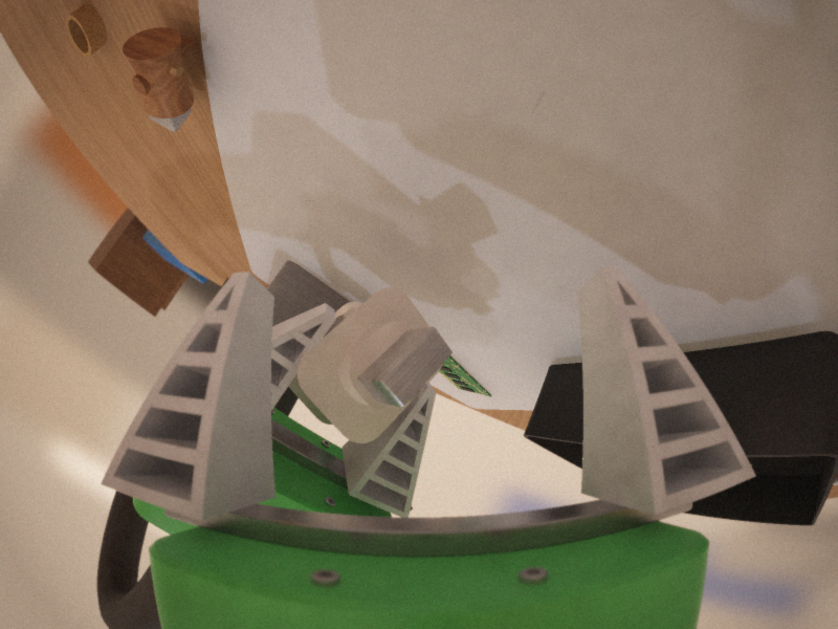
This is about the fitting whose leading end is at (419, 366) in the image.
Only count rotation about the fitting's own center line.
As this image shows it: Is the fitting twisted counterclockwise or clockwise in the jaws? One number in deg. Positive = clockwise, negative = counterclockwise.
15
